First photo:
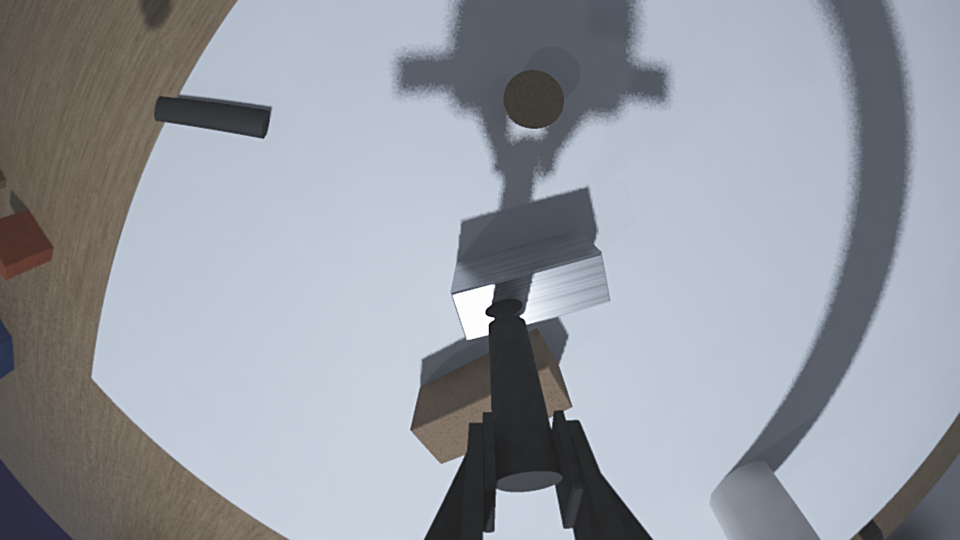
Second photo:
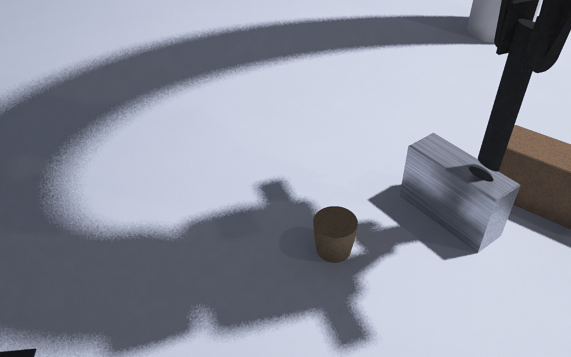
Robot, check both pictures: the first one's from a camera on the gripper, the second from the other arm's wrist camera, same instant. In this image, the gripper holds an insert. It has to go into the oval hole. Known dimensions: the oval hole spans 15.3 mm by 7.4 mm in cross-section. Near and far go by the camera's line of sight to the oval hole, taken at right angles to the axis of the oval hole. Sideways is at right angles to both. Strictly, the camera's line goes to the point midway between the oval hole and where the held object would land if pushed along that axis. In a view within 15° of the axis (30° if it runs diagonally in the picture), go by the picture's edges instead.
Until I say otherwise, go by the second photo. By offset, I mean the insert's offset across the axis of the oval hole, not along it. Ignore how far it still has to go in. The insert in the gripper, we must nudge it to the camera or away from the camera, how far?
To the camera, 3.8 mm.
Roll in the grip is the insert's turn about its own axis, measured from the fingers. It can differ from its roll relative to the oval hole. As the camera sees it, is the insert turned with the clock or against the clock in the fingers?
against
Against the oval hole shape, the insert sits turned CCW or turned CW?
CW
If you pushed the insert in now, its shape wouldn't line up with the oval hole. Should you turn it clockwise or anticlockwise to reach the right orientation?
Turn it anticlockwise.
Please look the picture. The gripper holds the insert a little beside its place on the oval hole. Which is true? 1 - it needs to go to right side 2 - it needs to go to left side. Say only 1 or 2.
2
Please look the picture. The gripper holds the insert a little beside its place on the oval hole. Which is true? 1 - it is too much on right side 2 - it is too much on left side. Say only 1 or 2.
1
